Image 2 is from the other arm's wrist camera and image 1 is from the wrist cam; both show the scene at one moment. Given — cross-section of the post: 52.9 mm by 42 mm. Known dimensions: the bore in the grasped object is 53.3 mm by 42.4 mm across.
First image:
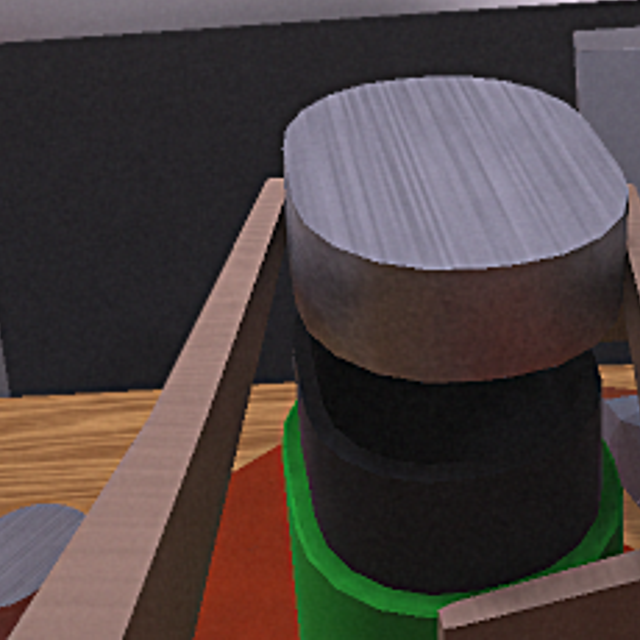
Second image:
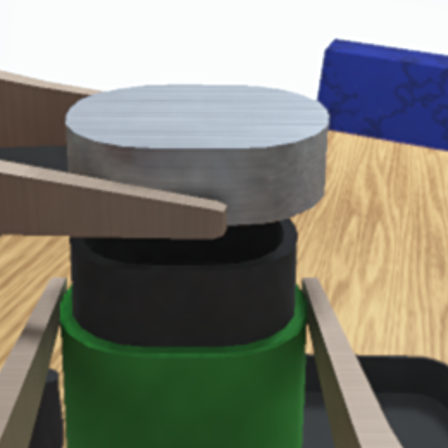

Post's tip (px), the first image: (441, 350)
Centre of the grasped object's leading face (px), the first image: (448, 258)
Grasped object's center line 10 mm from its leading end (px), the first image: (449, 197)
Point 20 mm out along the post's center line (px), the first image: (435, 230)
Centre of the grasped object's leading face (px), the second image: (197, 180)
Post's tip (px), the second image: (183, 229)
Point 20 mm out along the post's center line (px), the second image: (183, 147)
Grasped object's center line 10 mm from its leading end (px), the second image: (197, 138)
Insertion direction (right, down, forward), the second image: [0.00, 0.97, 0.26]
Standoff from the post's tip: 13.0 mm
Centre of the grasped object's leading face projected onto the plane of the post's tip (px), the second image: (197, 233)
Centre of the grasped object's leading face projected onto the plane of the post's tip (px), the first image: (452, 334)
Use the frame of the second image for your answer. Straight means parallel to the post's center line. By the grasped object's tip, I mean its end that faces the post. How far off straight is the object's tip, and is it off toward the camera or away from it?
3°, away from the camera
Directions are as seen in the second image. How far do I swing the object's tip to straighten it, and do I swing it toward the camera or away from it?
3°, toward the camera
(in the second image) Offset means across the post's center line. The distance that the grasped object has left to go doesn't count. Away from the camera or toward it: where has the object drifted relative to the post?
Toward it
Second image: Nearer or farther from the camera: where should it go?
farther
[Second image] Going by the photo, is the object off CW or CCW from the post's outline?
It's off 2° CW.
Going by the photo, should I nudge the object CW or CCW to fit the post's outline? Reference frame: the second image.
Nudge it 2° CCW.
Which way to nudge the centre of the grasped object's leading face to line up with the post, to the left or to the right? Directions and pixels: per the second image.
Left
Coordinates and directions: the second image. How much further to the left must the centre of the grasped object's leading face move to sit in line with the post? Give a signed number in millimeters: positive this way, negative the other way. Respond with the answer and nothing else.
+3.2
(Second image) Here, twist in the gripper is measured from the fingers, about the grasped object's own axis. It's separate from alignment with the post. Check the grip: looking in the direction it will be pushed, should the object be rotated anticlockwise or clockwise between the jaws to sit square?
It should be rotated clockwise between the jaws.
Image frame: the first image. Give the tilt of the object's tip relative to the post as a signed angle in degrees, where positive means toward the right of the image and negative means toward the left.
-3°
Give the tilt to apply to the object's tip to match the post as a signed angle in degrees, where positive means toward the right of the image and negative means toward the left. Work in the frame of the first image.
+3°
